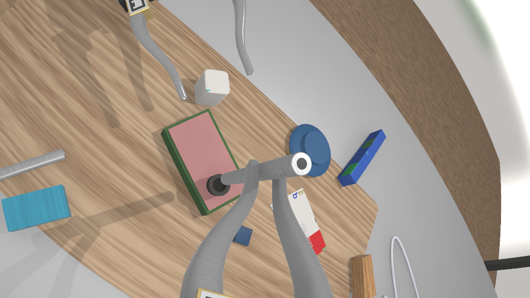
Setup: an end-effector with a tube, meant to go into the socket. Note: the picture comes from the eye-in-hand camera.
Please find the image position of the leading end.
[226, 179]

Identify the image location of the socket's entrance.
[219, 184]

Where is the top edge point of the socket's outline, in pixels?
[219, 178]

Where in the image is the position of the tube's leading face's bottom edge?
[226, 185]

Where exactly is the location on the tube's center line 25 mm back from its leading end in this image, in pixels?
[235, 177]

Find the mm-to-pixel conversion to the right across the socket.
1.1

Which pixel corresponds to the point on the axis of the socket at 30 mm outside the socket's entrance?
[226, 183]

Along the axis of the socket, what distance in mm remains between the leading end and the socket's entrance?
Hard to tell from nearly end-on: about 6 to 32 mm. A side view would help.

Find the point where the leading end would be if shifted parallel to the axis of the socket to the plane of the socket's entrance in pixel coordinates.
[221, 180]

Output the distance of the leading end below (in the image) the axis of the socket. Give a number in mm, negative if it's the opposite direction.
-4.2

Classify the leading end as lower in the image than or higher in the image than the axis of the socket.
Higher

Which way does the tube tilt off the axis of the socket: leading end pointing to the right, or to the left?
Left

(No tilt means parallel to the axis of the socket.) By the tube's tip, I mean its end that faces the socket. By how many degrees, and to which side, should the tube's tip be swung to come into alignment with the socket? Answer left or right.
3 degrees, right
